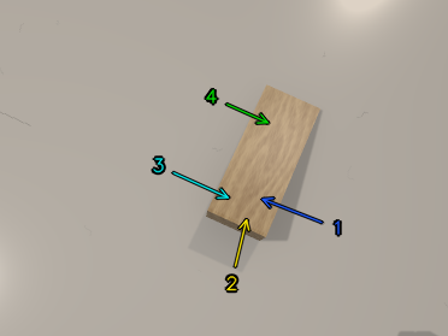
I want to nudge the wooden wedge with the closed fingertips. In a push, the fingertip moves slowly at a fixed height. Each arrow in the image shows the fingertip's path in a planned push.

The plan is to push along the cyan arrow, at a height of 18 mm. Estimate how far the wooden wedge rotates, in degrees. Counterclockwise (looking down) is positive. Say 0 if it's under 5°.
19
